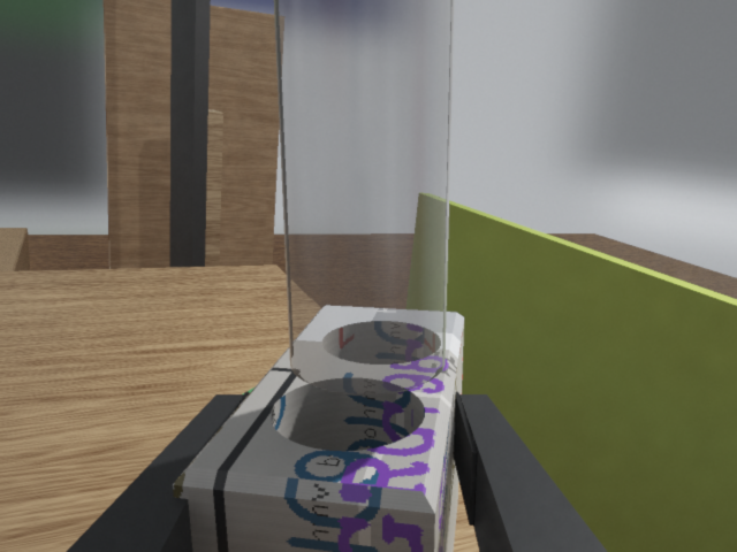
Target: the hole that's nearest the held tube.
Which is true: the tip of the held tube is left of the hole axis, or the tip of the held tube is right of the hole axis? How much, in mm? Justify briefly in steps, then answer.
Tip at [367, 364], hole at [348, 410]
Gap along the axis ≈ 10.2 mm
Pushed straight in, it lands at [368, 415]
Its miss has a component of 19.9 px right
Scale that way ≈ 5.34 px/mm
Offset = 19.9 / 5.34 = 3.7 mm
Answer: 3.7 mm right
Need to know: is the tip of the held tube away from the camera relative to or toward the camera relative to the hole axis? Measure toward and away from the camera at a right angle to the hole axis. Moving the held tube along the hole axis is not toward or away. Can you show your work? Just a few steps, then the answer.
Tip at [367, 364], hole at [348, 410]
Gap along the axis ≈ 10.2 mm
Pushed straight in, it lands at [368, 415]
Its miss has a component of 5.9 px toward the camera
Scale that way ≈ 2.53 px/mm
Offset = 5.9 / 2.53 = 2.3 mm
Answer: Toward
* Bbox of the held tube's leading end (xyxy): [298, 339, 437, 395]
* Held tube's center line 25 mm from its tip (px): [366, 229]
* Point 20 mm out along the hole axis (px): [346, 309]
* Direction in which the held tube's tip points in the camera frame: [0.01, 0.96, 0.27]
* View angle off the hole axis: 63°
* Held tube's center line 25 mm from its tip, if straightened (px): [366, 229]
